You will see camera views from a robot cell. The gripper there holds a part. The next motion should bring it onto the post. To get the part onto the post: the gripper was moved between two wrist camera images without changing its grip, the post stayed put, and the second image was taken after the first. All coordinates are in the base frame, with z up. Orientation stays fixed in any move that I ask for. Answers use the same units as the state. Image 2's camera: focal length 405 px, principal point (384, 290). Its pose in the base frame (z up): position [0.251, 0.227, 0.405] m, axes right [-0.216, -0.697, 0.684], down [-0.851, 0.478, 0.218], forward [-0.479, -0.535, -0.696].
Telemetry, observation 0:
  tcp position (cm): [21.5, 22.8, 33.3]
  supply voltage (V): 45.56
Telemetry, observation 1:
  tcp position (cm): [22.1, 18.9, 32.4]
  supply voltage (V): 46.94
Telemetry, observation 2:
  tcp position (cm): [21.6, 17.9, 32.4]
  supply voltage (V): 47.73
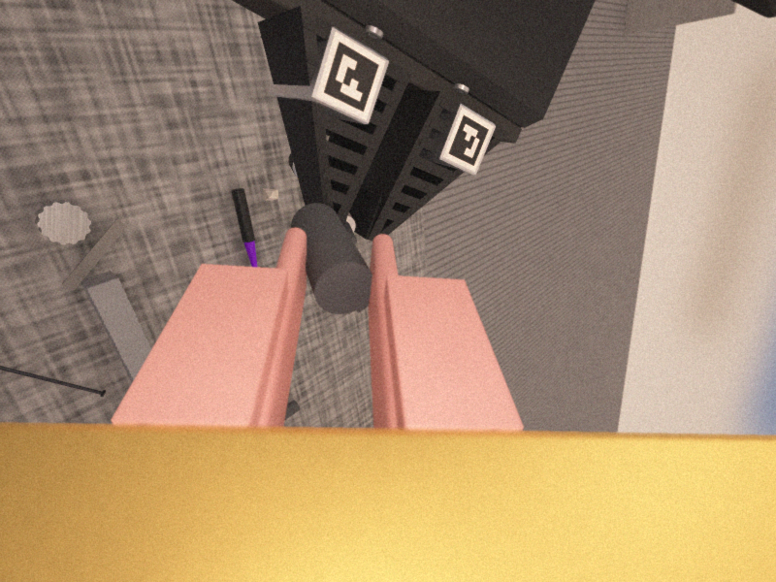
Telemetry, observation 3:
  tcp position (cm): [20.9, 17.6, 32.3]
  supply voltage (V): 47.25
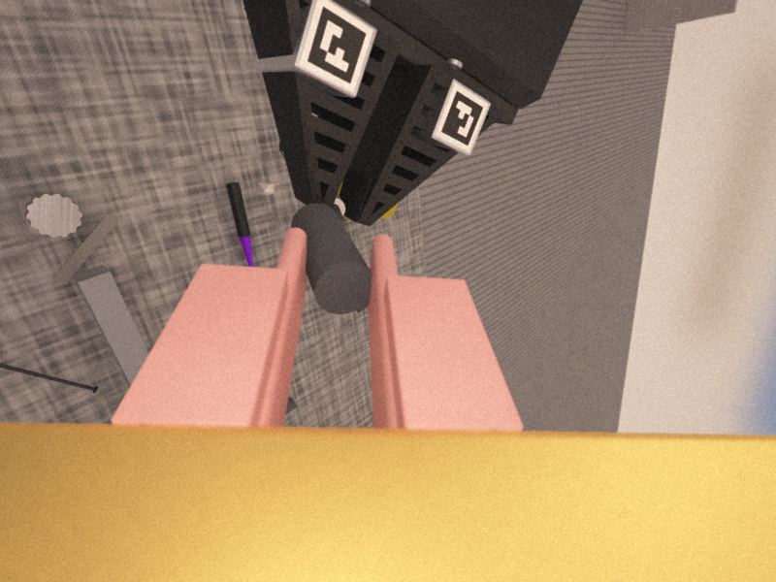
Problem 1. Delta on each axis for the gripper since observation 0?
[-0.6, -5.2, -1.0]
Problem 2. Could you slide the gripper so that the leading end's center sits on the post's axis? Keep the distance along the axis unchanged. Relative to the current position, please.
[-0.3, -0.7, 0.3]
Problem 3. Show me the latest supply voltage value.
47.25 V
